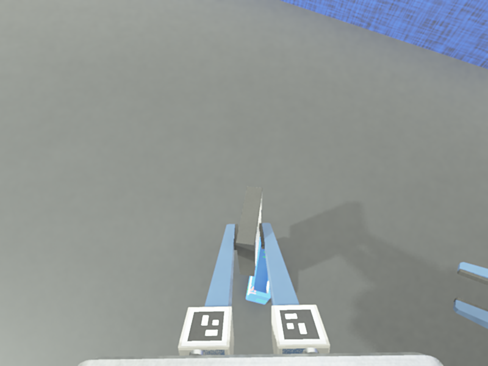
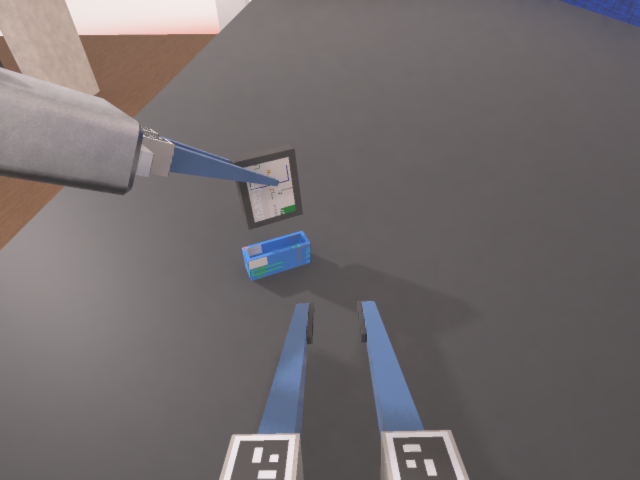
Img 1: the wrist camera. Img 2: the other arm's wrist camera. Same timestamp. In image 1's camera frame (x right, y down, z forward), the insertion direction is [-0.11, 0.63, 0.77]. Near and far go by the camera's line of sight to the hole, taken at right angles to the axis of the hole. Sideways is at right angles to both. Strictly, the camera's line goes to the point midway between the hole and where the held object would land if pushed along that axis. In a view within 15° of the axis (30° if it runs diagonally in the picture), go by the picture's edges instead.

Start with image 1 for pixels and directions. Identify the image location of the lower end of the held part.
(251, 248)

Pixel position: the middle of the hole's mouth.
(264, 264)

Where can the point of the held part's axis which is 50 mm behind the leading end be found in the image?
(250, 214)

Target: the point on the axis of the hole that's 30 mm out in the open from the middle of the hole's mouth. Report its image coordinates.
(272, 249)

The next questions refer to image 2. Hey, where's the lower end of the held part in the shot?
(274, 219)

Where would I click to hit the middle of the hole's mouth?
(276, 245)

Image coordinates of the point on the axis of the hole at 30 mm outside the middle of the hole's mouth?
(272, 213)

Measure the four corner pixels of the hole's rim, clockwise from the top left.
(245, 248), (300, 233), (306, 241), (250, 258)

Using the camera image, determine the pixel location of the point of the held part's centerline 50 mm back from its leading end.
(263, 156)

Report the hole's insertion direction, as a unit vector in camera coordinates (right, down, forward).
[0.01, 0.76, 0.64]

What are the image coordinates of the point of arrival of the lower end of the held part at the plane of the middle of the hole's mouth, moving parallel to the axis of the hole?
(275, 233)

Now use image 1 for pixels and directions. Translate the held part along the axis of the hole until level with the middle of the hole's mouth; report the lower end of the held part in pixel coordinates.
(248, 255)

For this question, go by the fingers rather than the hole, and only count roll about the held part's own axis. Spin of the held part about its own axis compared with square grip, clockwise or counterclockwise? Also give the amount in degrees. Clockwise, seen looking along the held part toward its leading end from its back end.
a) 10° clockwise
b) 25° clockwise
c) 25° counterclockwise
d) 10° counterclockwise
a

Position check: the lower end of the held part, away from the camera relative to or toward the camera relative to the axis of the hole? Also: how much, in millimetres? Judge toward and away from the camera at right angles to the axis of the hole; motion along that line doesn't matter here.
Away, 1.0 mm

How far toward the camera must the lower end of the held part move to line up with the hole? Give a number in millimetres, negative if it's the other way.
+1.0

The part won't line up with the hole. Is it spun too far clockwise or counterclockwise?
It's spun 2° too far counterclockwise.

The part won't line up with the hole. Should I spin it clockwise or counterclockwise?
Spin it 2° clockwise.

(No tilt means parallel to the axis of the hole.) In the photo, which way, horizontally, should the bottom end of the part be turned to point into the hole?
Left

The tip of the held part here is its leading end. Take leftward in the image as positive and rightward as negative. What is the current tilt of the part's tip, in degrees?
-9°
